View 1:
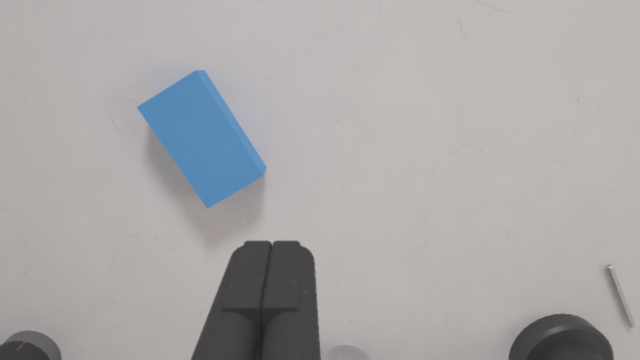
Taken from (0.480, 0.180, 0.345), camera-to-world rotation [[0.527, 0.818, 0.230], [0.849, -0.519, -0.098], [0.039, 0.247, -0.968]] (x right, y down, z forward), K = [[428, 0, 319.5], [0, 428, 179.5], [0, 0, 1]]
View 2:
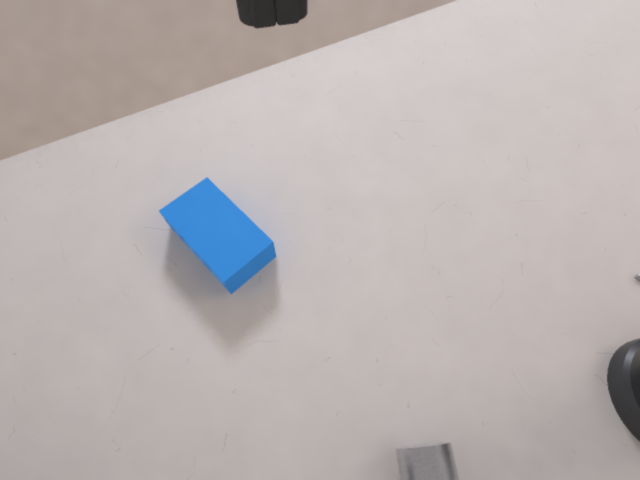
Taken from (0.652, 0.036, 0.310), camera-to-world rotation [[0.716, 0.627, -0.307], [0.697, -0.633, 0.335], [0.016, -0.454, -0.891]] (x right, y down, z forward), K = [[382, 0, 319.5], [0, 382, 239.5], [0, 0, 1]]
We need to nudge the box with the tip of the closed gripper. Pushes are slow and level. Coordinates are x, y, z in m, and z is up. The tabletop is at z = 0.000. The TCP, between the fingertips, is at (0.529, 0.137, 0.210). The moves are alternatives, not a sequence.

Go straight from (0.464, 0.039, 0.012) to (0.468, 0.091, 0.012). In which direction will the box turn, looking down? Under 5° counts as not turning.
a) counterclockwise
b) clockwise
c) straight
b

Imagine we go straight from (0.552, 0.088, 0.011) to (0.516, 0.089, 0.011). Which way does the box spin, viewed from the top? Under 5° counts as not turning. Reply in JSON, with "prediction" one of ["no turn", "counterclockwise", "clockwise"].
{"prediction": "no turn"}

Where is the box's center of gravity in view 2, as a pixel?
(218, 234)

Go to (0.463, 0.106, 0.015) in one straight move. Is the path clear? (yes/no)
no

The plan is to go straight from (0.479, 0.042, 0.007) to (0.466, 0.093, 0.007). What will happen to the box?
It slides, and turns clockwise by about 35° (seen from above).

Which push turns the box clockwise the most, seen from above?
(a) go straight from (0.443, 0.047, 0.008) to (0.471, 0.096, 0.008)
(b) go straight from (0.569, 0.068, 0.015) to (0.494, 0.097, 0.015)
(a)
